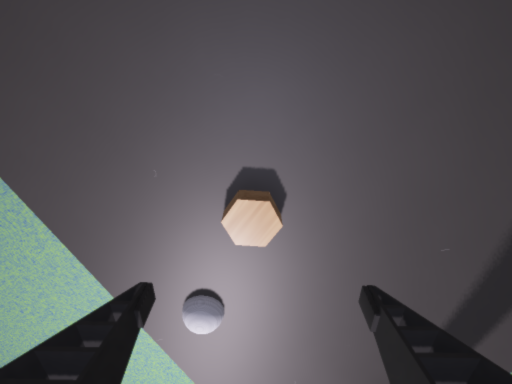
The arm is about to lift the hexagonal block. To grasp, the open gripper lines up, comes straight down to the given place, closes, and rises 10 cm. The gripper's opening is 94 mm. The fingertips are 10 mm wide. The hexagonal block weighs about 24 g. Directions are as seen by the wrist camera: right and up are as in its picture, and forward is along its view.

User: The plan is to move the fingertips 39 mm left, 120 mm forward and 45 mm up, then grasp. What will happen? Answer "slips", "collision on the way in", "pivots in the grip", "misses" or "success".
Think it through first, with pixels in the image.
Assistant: Open fingertips: (160, 192) and (265, 193)
Their height above the table: 9 mm
Way in: a finger hits the hexagonal block at (265, 203).
Answer: collision on the way in

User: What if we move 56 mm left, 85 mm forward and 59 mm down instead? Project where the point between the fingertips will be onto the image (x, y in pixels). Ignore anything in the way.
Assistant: (184, 328)

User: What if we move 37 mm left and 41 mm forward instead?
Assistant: (196, 267)

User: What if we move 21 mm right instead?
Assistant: (301, 291)

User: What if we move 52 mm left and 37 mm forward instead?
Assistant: (168, 269)

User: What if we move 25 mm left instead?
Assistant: (203, 291)

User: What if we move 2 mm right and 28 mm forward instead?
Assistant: (260, 273)

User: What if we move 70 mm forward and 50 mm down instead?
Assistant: (256, 325)

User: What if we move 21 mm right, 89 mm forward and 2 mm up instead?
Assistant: (283, 247)
